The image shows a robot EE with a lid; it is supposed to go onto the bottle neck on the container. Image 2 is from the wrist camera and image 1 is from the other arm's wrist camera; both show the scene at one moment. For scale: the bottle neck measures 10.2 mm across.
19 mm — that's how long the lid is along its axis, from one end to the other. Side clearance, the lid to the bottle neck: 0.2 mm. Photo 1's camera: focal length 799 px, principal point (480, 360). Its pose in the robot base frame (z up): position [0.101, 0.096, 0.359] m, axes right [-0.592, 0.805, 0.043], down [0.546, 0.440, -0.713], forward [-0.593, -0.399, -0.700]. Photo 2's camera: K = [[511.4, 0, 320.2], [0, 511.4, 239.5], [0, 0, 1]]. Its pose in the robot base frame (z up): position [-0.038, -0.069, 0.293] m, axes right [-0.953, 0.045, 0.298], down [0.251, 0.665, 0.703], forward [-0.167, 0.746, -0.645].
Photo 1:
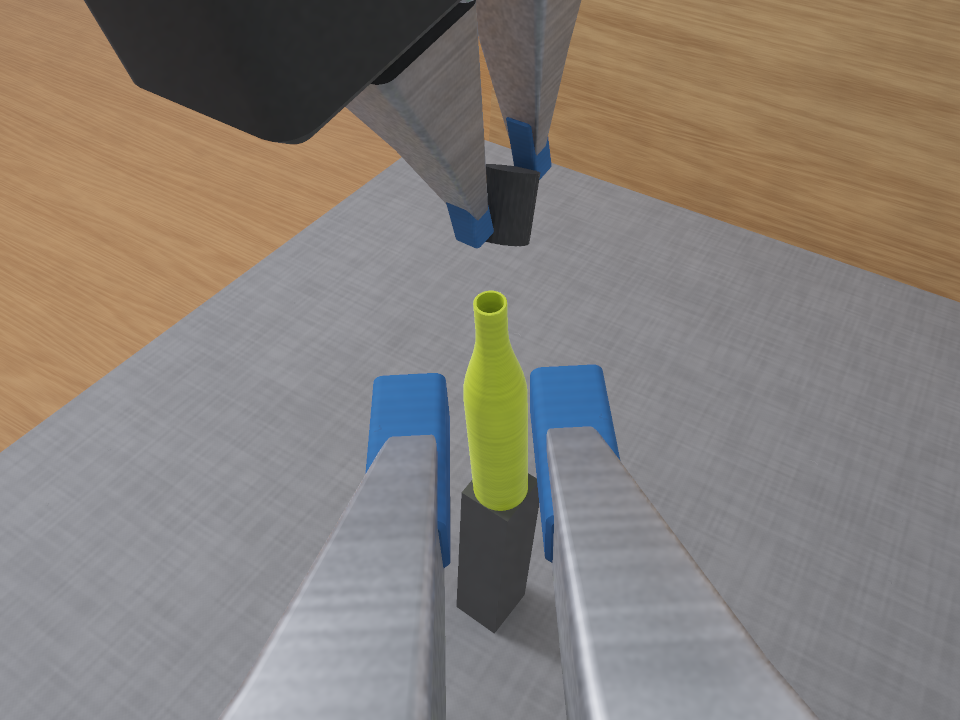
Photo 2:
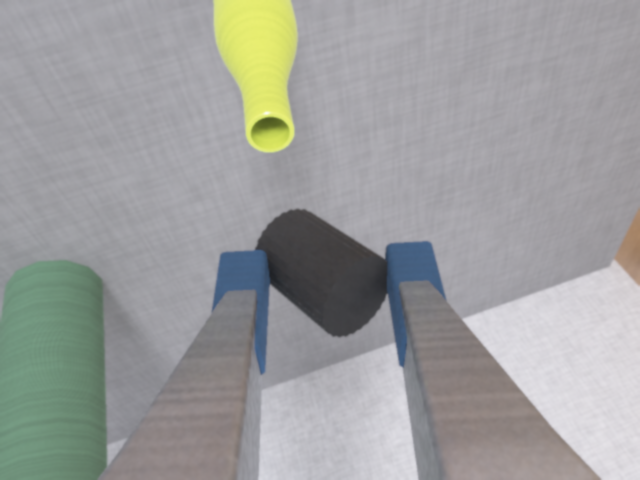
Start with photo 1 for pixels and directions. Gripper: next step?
Swing the lid's tail end 11° to the left and 32° toward the viewer, pivoting on its leading end. Move the lid 0.0042 m to the left and 0.0027 m away from the viewer. Then push it straight on.
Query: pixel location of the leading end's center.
(502, 239)
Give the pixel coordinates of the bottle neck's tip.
(490, 302)
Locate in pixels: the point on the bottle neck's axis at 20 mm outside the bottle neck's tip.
(487, 254)
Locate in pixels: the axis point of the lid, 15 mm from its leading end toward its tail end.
(510, 183)
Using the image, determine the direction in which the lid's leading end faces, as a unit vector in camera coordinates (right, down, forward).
[-0.13, 0.93, 0.34]
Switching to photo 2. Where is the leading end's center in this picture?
(288, 245)
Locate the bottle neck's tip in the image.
(270, 133)
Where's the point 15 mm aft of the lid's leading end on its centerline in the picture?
(342, 285)
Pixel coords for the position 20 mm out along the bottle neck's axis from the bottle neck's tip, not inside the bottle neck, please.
(279, 197)
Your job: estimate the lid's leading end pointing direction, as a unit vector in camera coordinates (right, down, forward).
[-0.63, -0.43, 0.65]
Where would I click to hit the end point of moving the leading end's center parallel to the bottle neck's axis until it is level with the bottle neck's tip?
(274, 151)
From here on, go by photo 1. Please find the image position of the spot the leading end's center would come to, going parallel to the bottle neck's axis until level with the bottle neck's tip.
(504, 308)
